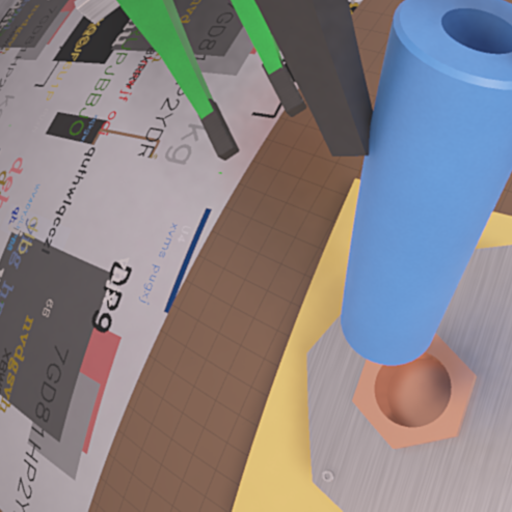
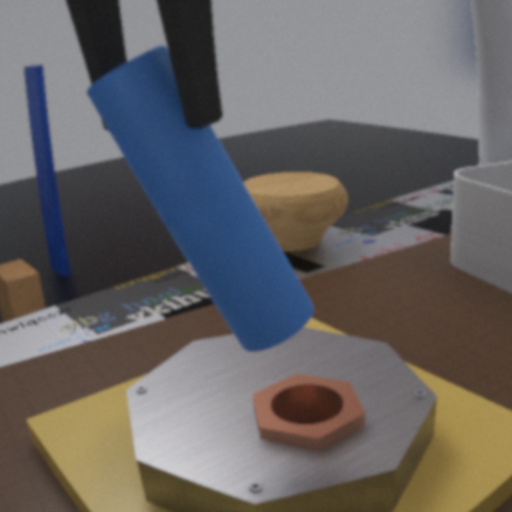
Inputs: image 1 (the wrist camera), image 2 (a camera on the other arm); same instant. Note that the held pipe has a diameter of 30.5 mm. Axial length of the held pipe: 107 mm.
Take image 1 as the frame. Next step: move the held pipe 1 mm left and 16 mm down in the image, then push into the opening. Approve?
Not yet. Tilt the held pipe's tail end 21 degrees left and 15 degrees down in the image, pivoting on its leading end. Then make that move, and guide it straight in.
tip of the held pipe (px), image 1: [388, 321]
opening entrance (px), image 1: [412, 388]
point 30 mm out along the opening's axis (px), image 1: [393, 377]
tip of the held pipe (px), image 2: [277, 325]
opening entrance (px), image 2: [307, 403]
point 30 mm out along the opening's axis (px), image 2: [304, 340]
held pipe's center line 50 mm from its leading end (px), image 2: [208, 210]
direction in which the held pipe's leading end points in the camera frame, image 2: [0.47, 0.82, 0.33]
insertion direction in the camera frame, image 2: [0.04, 0.93, 0.36]
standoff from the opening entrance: 44 mm
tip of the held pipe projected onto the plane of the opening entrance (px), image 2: [282, 422]
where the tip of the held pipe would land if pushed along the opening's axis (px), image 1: [416, 347]
